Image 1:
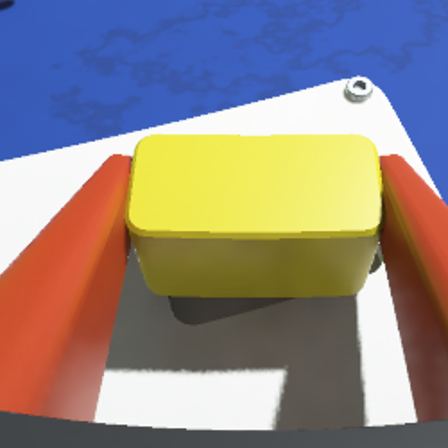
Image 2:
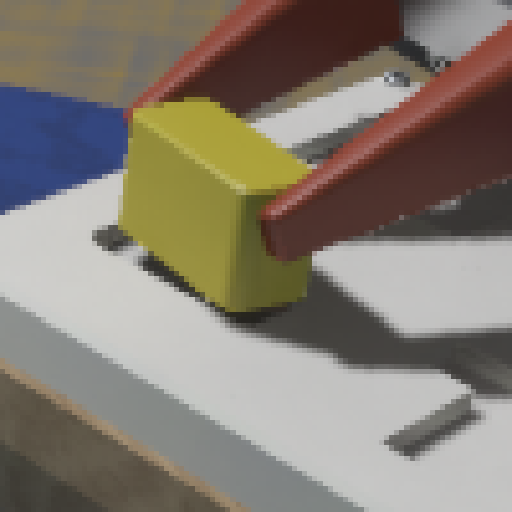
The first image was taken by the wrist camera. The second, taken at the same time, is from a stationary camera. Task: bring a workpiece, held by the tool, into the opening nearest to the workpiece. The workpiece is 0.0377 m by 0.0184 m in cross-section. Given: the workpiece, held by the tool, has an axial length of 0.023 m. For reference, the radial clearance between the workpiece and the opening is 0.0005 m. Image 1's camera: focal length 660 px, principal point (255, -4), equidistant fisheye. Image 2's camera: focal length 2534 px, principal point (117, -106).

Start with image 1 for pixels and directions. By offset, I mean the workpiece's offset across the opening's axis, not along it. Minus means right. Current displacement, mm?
2.5 mm

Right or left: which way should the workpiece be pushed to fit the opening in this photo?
It should be pushed to the right.

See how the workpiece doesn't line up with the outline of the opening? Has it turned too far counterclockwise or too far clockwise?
clockwise

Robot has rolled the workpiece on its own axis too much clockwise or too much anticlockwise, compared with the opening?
clockwise

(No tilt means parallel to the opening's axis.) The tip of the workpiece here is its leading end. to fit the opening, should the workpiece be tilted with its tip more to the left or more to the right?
right

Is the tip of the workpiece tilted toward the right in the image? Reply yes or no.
no

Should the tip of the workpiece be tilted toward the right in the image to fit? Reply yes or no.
yes
